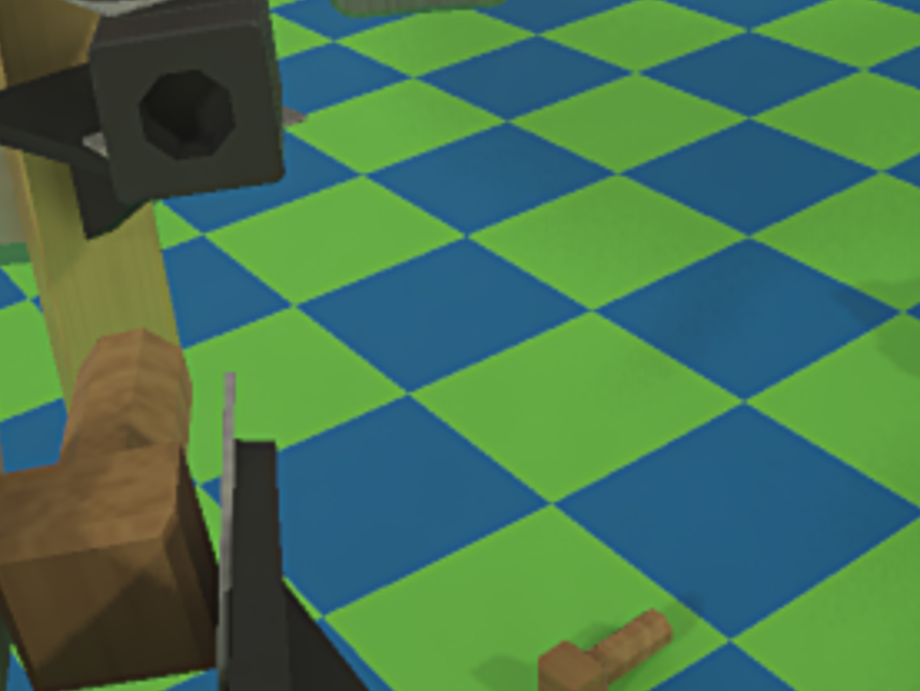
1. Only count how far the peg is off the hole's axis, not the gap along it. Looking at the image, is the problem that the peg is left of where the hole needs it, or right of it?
It's left of it.

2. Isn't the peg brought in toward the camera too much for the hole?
No
